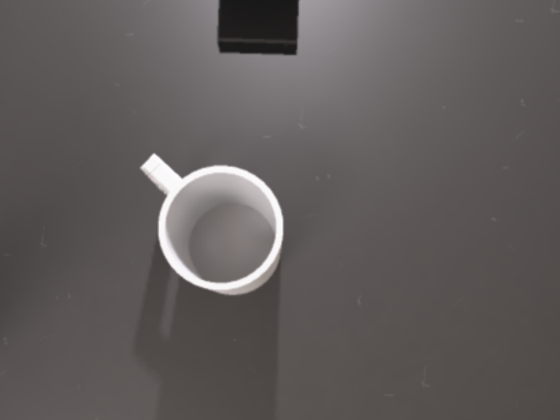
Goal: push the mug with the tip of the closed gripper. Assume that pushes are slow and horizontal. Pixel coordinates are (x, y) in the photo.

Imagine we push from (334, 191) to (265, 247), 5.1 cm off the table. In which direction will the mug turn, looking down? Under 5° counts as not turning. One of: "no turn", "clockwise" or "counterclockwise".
clockwise
